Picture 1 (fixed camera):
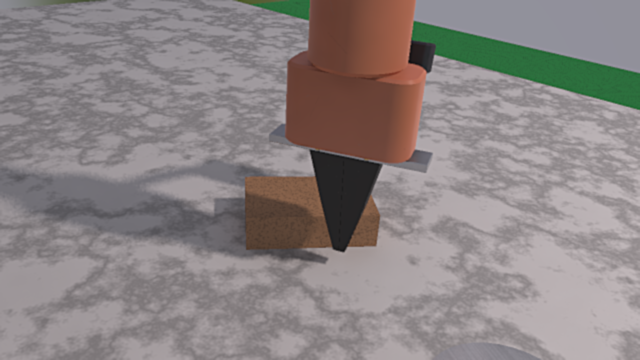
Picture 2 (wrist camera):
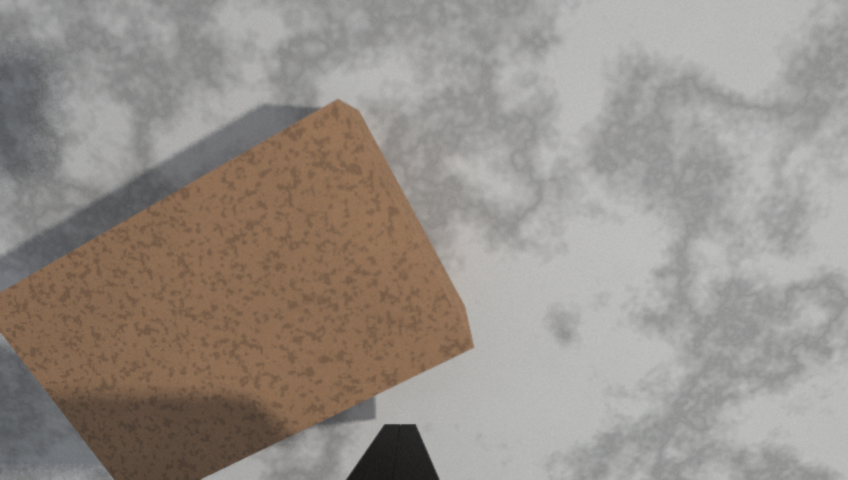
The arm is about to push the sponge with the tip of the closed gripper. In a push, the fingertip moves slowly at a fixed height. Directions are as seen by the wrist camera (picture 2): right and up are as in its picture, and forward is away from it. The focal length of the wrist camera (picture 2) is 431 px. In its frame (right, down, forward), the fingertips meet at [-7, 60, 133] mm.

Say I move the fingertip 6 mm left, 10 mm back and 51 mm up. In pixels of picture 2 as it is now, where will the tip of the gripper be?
[377, 270]

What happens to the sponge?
It slides, and turns counterclockwise by about 30° (seen from above).
